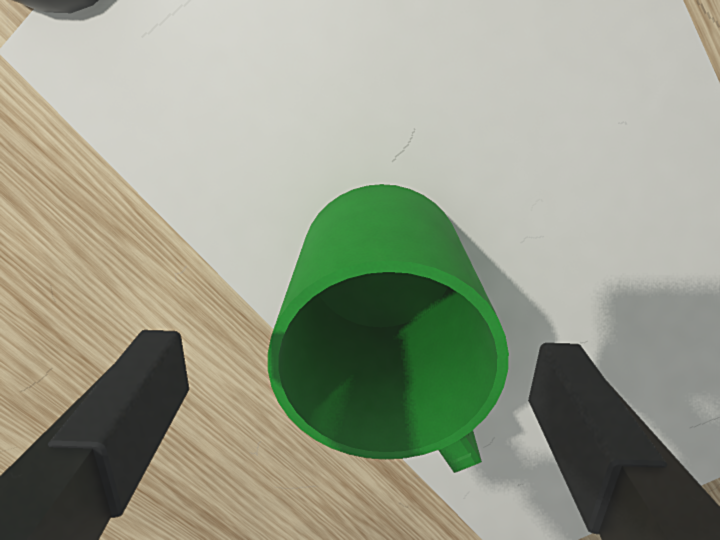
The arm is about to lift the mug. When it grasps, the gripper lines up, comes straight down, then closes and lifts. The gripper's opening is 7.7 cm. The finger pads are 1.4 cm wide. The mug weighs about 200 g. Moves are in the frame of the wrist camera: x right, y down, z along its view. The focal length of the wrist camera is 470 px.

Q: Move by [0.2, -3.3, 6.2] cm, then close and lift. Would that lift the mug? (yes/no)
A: no

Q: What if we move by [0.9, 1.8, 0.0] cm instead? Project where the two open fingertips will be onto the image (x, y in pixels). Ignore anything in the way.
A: [228, 441] and [575, 452]

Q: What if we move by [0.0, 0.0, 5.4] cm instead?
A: [245, 330] and [474, 337]

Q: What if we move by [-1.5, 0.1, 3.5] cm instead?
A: [179, 343] and [438, 351]

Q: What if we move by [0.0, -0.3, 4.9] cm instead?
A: [241, 323] and [477, 330]
